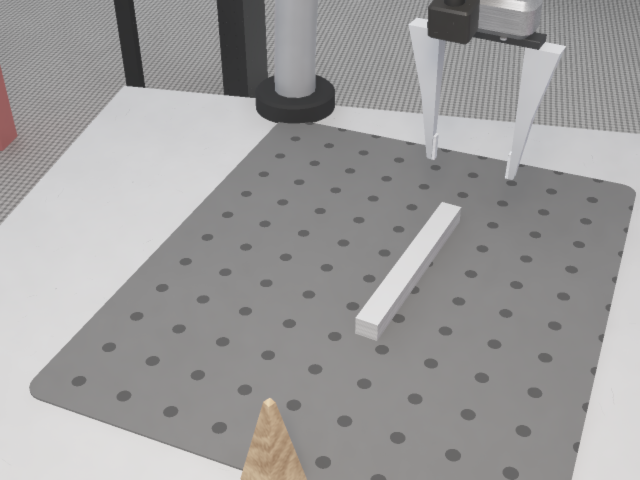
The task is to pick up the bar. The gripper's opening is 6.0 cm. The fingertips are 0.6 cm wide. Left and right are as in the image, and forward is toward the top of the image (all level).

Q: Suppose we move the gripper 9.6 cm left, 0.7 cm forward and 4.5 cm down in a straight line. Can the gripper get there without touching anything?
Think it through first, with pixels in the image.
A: Path of the gripper's tip: (470, 167) to (349, 209)
Height above the table: 8.7 cm to 4.2 cm
Nothing is in the way.
Answer: Yes.
